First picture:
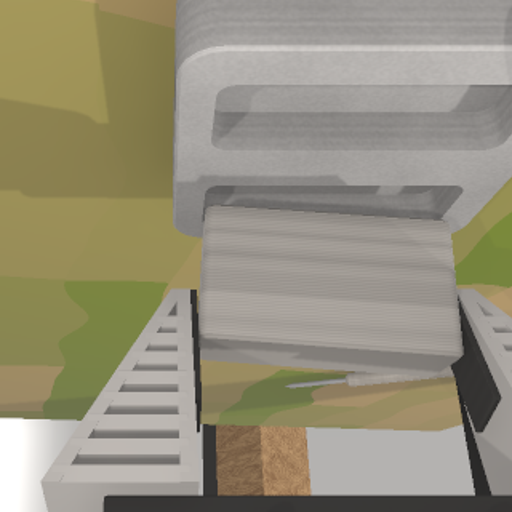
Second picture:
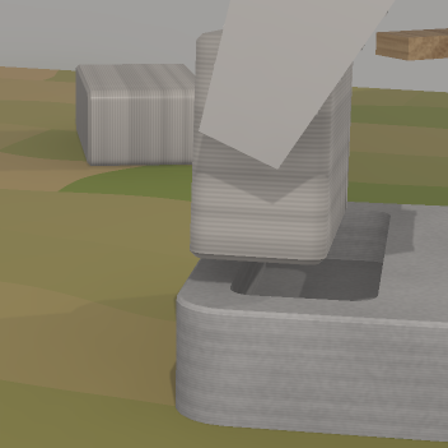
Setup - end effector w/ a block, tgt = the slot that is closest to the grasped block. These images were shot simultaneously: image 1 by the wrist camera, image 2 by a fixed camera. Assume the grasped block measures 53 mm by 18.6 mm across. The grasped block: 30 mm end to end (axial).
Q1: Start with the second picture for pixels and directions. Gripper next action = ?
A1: Swing the block's rear end 4 degrees toward the viewer, pivoting on its leading end. Shift the block 6.4 mm to the right and 0.9 mm toward the viewer. Then push it straight in.
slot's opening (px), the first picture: (327, 207)
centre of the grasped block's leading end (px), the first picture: (320, 228)
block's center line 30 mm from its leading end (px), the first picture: (322, 357)
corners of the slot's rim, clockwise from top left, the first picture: (206, 185), (468, 185), (434, 226), (201, 226)
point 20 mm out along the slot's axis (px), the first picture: (336, 292)
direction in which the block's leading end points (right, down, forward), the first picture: [0.08, -0.91, 0.41]
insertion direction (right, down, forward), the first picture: [0.00, -0.91, 0.41]
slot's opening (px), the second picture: (317, 248)
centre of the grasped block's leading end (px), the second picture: (275, 231)
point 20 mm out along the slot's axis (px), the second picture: (321, 116)
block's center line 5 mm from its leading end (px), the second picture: (276, 198)
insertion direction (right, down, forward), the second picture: [-0.01, 0.98, 0.18]
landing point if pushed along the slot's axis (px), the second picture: (275, 245)
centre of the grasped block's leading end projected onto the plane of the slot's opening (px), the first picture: (319, 220)
